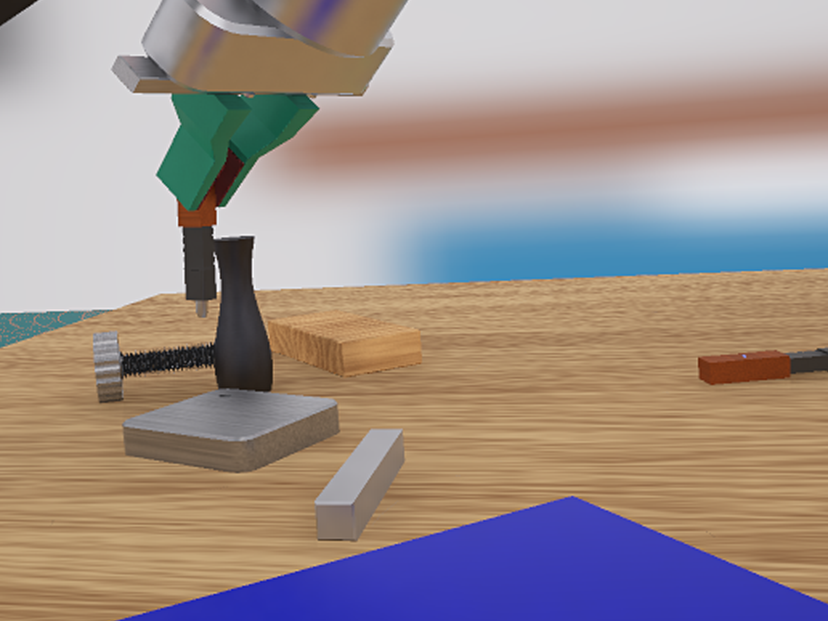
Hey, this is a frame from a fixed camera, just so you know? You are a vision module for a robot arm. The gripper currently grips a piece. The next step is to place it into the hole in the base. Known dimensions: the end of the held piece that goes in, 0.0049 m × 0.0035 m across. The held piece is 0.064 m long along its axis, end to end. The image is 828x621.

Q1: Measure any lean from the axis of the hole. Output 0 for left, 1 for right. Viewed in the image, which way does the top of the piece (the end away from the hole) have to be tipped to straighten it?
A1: 0

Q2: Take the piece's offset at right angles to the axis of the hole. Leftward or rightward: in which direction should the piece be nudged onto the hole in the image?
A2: Rightward

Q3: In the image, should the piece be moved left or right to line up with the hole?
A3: Right
